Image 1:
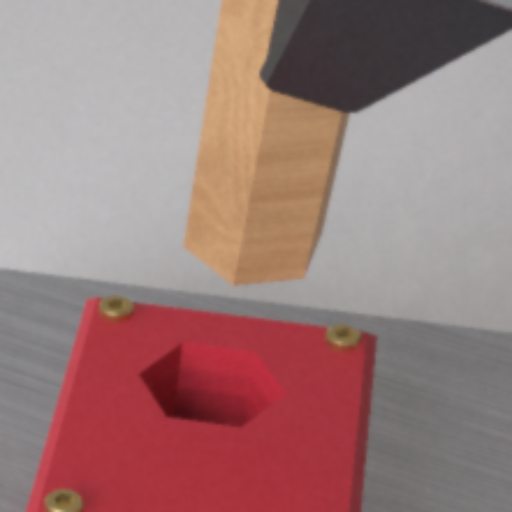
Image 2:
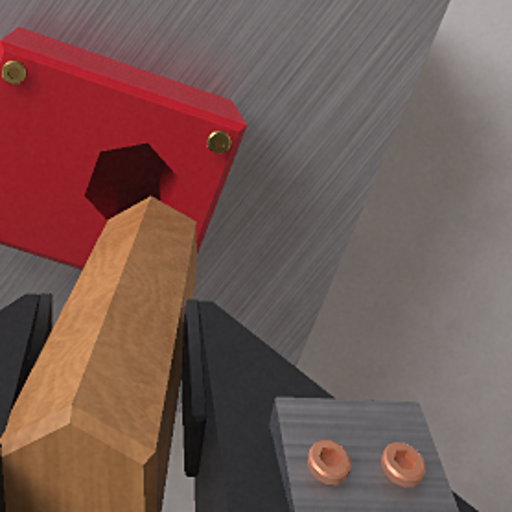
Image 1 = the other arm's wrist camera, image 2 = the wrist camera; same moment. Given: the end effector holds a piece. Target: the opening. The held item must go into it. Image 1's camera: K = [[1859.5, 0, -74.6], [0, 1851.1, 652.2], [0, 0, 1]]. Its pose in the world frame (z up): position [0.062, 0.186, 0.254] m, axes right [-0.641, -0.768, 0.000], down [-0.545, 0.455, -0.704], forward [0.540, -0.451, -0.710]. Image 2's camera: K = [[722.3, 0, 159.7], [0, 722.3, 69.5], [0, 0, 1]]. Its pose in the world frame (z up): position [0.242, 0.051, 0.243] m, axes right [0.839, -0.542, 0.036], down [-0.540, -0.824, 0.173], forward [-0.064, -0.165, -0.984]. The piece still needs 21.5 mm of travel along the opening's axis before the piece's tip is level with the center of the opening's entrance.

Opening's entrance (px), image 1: [211, 383]
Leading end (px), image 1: [251, 246]
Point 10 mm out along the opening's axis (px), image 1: [218, 330]
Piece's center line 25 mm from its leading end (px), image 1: [278, 106]
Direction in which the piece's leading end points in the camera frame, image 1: [-0.01, 0.59, 0.81]
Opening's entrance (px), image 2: [131, 186]
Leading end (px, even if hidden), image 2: [153, 242]
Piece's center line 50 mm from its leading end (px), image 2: [109, 384]
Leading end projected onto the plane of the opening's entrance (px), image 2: [150, 205]
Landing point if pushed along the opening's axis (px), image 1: [234, 364]

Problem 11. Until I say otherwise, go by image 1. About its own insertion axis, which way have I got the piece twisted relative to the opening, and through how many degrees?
Counterclockwise, through 21 degrees.

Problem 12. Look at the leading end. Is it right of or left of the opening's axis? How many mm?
Right, 3.1 mm

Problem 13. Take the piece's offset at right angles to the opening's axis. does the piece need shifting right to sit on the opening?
no

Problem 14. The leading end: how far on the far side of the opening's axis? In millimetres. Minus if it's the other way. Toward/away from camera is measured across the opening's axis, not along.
+5.7

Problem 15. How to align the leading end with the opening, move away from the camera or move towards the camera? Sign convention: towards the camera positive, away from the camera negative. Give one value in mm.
+5.7

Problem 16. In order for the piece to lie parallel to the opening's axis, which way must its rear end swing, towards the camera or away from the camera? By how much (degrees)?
Away, 8°

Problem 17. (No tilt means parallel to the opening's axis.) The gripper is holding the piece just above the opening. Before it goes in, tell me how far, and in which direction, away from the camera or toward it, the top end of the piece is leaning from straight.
8 degrees, toward the camera

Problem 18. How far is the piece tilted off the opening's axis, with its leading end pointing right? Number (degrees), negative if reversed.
-2

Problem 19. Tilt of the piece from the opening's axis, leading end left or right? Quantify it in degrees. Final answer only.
Left, 2°

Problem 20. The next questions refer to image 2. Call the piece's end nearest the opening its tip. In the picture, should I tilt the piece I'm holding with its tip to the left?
Yes

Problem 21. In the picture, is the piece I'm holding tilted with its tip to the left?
No

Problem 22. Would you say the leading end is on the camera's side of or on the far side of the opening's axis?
Far side

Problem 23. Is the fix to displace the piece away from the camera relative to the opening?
No
